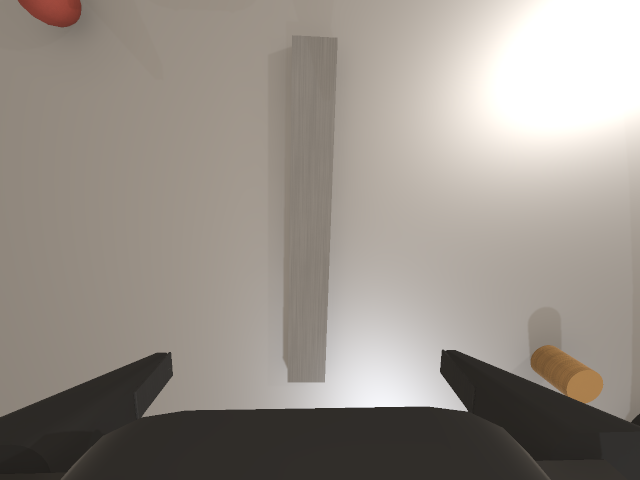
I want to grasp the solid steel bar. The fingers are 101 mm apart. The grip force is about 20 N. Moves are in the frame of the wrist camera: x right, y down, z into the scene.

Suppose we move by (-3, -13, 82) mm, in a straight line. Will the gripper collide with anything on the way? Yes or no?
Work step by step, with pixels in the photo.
Path of the gripper's tip: (308, 362) to (309, 288)
Height above the table: 129 mm to 46 mm
Nothing is in the way.
Answer: No

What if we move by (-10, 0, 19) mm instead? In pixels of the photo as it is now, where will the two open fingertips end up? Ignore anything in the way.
(173, 344) and (401, 342)

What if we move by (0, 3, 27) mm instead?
(203, 344) and (416, 342)
